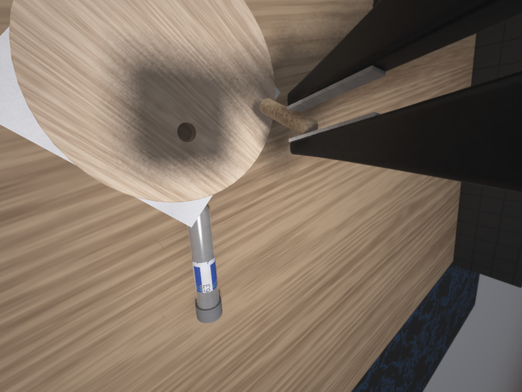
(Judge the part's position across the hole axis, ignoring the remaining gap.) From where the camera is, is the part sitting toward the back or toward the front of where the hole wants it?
back

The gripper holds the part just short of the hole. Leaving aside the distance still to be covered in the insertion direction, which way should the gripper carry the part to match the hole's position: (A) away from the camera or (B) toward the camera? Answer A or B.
B

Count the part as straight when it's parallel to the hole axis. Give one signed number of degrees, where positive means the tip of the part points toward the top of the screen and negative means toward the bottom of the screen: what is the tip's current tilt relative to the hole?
20

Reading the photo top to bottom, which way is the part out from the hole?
Toward the top

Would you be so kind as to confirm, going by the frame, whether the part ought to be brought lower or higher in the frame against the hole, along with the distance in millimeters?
Lower, 7.0 mm
